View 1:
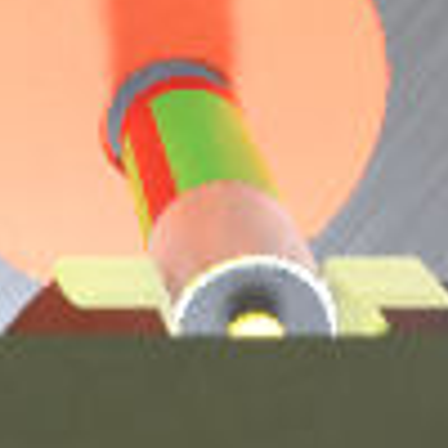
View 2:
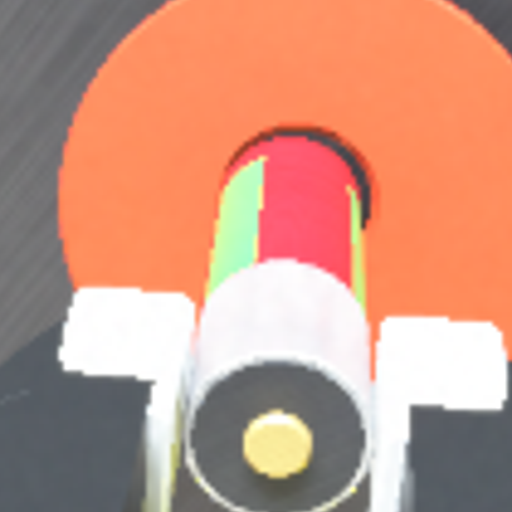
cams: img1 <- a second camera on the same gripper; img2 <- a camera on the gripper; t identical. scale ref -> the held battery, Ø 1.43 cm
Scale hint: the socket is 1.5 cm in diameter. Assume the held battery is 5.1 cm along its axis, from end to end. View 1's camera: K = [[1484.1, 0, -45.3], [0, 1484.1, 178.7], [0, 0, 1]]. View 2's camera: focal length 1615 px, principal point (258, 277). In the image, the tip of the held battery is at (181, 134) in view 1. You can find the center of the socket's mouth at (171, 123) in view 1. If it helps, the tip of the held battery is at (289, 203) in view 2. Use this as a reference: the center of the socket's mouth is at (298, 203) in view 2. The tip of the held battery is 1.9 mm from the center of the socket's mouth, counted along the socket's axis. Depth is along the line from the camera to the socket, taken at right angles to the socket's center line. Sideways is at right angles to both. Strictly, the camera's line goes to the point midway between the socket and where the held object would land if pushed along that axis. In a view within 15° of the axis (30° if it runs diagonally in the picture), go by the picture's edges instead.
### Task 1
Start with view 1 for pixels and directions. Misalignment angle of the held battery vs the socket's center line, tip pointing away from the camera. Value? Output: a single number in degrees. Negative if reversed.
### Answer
+7

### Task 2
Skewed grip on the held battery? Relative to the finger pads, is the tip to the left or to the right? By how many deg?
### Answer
1° right

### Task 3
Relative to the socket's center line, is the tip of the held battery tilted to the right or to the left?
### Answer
Right

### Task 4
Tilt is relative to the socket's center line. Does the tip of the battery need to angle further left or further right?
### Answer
Further left
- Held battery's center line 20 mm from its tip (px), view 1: (205, 200)
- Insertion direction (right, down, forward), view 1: [-0.07, -0.44, 0.89]
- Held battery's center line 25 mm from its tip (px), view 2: (284, 303)
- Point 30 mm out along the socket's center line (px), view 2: (266, 295)
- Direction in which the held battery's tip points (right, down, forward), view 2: [0.04, -0.39, 0.92]
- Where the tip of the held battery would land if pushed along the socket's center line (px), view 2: (291, 198)
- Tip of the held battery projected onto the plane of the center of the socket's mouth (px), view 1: (177, 127)
